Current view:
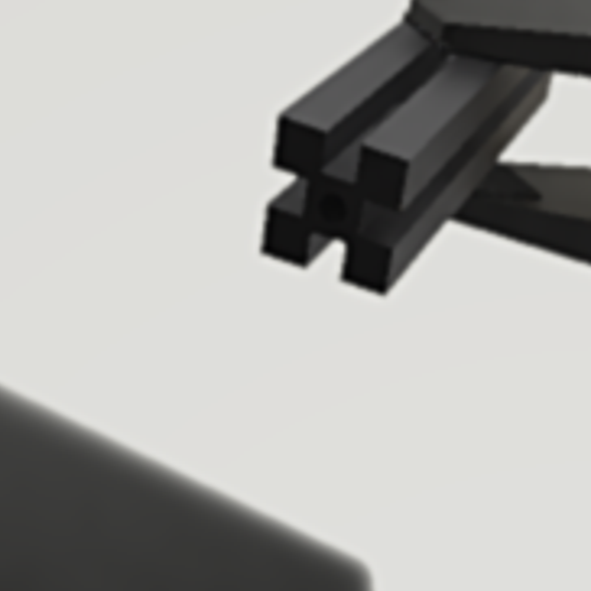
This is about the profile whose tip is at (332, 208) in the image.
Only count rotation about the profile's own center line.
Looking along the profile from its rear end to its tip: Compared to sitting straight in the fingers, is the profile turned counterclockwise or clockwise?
clockwise
